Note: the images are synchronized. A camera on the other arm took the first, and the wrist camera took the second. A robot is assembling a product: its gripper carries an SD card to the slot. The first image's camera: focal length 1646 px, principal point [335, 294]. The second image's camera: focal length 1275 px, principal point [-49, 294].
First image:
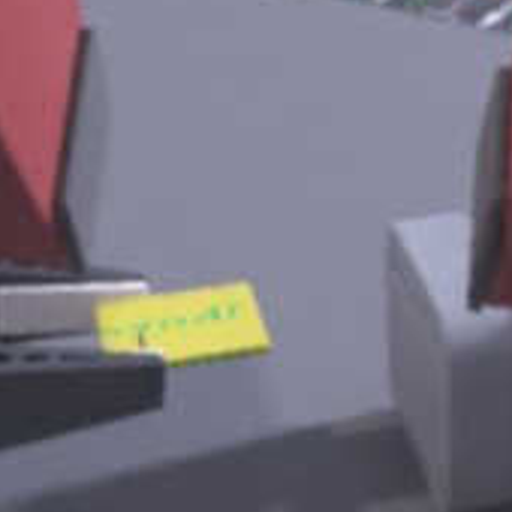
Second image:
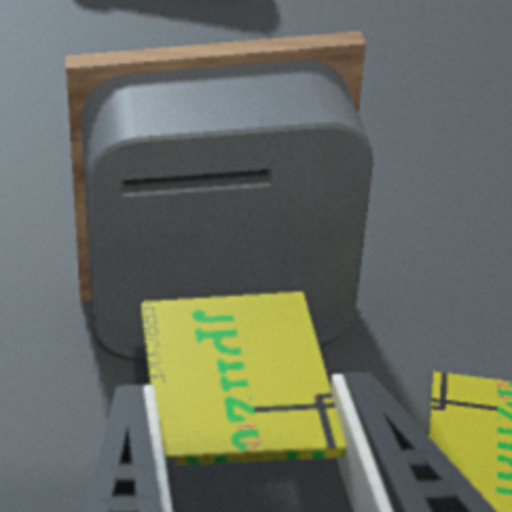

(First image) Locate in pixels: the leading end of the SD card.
[258, 316]
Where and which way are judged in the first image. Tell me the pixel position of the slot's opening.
[406, 292]
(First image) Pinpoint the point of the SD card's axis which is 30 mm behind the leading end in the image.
[111, 339]
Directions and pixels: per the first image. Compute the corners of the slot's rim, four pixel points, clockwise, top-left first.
[391, 257], [422, 318], [423, 329], [391, 268]
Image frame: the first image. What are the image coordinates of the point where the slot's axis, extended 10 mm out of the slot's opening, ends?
[359, 299]
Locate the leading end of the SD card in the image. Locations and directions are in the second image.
[221, 301]
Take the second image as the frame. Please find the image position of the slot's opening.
[196, 183]
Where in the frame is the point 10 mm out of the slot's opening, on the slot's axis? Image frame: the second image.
[203, 218]
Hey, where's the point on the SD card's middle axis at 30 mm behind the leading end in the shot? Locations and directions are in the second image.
[250, 446]
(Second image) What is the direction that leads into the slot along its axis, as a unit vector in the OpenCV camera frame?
[0.03, -0.64, 0.77]
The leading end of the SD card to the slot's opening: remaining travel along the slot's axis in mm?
31 mm
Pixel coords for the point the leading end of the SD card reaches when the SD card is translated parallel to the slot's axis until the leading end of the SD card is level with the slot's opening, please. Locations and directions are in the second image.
[196, 183]
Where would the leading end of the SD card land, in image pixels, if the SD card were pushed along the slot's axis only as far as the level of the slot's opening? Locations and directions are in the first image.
[406, 292]
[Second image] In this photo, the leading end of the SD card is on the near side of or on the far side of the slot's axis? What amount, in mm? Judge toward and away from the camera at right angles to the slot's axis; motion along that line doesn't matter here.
0 mm
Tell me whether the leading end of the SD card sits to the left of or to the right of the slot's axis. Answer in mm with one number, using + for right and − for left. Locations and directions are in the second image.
0
